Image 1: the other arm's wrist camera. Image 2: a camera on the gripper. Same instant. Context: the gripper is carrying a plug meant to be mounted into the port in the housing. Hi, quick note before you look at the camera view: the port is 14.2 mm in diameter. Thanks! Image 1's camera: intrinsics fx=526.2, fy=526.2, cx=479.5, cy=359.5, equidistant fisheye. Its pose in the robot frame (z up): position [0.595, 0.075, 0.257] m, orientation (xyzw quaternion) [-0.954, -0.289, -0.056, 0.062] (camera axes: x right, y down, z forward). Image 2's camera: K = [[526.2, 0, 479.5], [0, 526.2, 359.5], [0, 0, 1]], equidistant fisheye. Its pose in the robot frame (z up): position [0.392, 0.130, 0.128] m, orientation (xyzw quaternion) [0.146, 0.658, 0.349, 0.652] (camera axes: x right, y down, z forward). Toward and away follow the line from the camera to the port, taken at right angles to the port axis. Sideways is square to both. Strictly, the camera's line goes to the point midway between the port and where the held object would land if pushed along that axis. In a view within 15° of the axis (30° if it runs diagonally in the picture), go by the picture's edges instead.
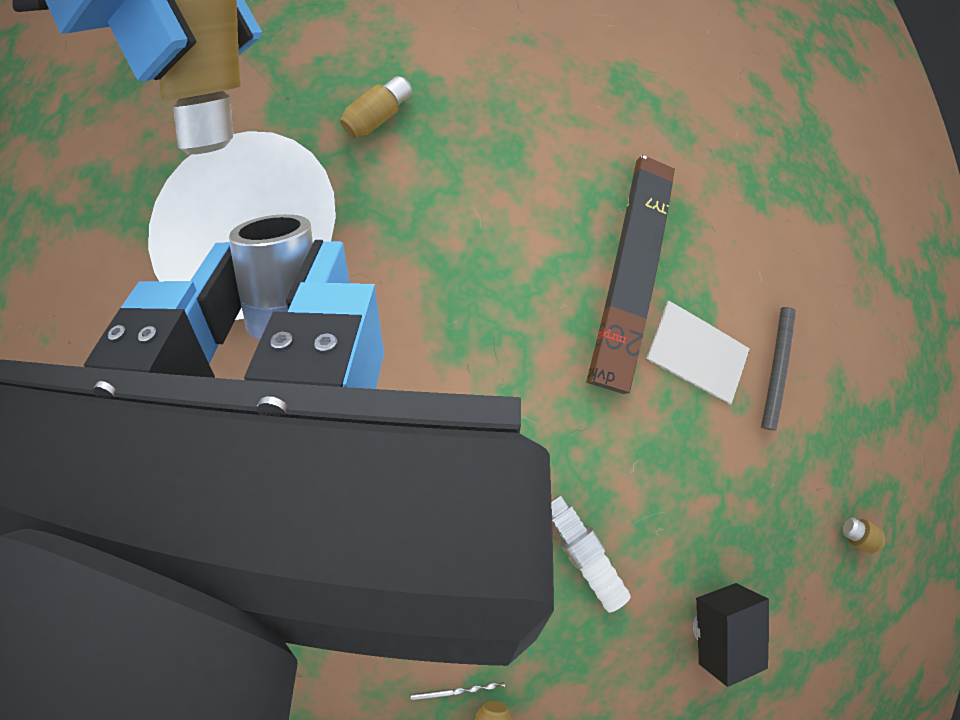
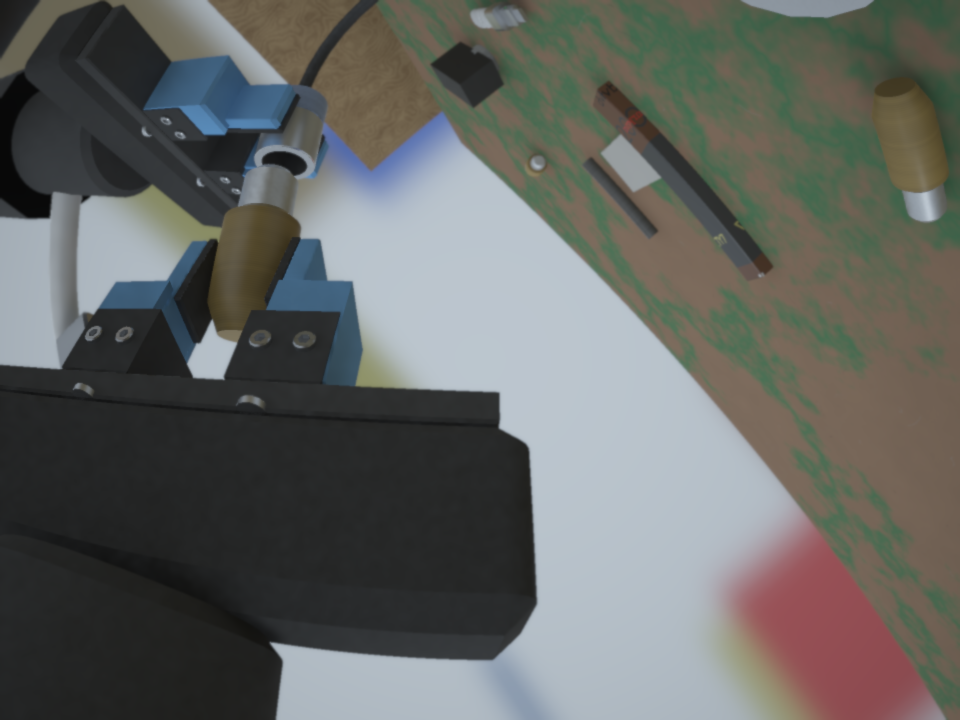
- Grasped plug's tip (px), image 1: (206, 149)
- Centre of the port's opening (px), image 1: (269, 228)
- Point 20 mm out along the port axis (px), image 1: (259, 140)
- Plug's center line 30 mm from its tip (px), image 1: (196, 26)
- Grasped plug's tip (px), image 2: (273, 174)
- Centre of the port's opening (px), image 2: (284, 163)
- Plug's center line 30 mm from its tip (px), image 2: (251, 287)
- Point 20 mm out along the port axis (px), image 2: (271, 222)
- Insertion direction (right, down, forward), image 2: [0.03, -0.97, 0.22]
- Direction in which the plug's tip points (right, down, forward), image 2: [0.03, -0.97, 0.22]
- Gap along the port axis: 17.0 mm
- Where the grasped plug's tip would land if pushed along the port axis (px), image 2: (286, 121)
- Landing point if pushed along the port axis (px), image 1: (216, 215)

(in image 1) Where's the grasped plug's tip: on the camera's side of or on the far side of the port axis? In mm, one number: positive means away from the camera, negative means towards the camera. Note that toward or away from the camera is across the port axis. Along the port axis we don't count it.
17.7
